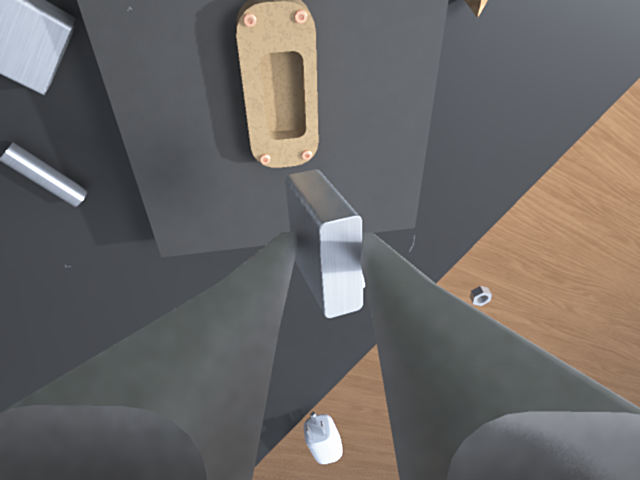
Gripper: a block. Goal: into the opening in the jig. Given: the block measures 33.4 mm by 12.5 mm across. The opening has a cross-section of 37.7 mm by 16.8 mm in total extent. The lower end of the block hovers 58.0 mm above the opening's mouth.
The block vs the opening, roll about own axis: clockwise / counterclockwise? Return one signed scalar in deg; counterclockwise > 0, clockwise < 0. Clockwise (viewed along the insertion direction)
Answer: 0
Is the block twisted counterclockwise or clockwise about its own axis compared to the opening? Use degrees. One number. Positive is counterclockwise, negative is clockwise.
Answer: 0
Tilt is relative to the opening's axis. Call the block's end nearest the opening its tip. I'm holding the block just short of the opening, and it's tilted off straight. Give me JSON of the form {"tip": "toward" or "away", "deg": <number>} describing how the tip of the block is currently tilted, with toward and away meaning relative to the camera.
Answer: {"tip": "away", "deg": 8}
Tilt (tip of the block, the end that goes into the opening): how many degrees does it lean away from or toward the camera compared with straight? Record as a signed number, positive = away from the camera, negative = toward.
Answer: 8°
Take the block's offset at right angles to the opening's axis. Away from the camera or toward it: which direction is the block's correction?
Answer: Toward the camera.
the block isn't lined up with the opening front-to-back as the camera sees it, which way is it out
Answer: back, away from the camera
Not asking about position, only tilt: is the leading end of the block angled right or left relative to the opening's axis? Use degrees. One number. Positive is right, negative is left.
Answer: -12
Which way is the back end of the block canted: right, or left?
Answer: It's canted right.
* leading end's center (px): (306, 216)
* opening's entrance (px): (284, 98)
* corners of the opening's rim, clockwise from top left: (259, 53), (303, 50), (306, 137), (268, 140)
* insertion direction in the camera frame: [-0.15, -0.65, 0.74]
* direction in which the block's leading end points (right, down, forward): [-0.33, -0.49, 0.81]
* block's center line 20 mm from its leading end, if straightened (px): (314, 256)
